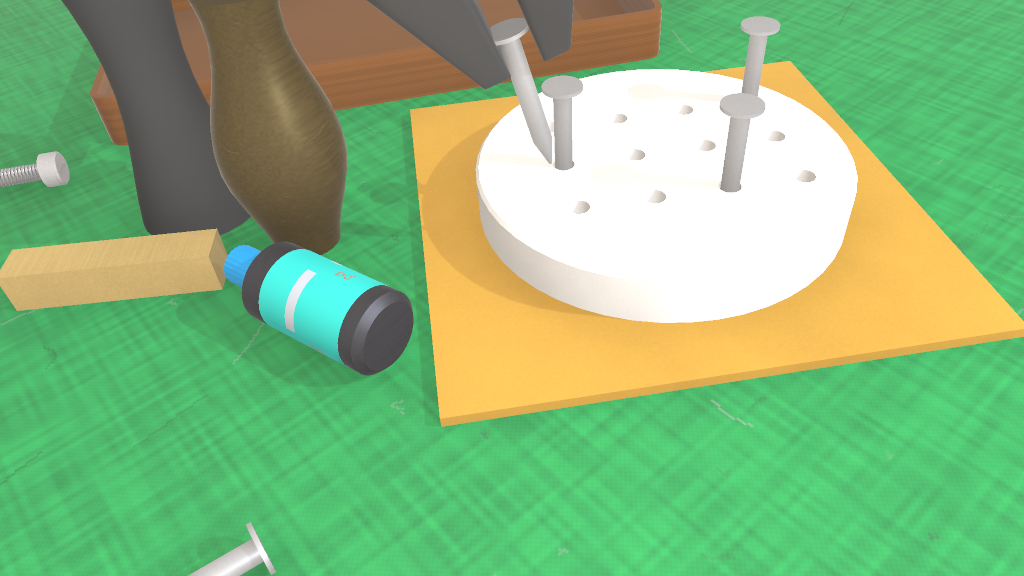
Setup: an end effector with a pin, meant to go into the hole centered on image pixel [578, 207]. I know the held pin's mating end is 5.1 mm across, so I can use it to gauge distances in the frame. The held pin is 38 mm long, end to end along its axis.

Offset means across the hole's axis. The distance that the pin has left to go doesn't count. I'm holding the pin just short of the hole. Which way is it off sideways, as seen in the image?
Left.
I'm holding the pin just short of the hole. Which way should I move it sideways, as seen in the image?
Right.
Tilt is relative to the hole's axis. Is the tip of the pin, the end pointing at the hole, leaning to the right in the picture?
Yes
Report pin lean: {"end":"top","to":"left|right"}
{"end":"top","to":"left"}
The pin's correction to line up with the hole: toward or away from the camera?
Toward
